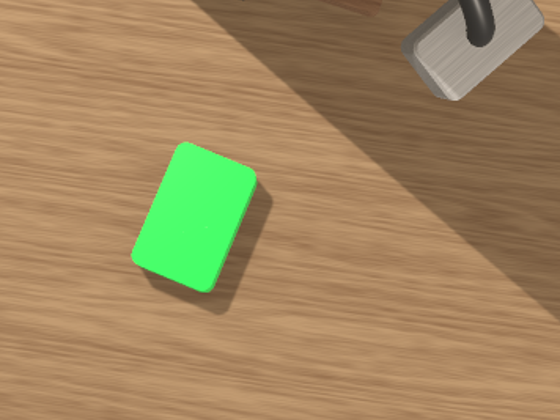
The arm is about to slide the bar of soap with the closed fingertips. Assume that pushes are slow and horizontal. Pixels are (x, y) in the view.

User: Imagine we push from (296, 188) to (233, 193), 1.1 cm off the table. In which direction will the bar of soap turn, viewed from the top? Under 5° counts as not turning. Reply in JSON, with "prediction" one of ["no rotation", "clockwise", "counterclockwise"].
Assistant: {"prediction": "counterclockwise"}
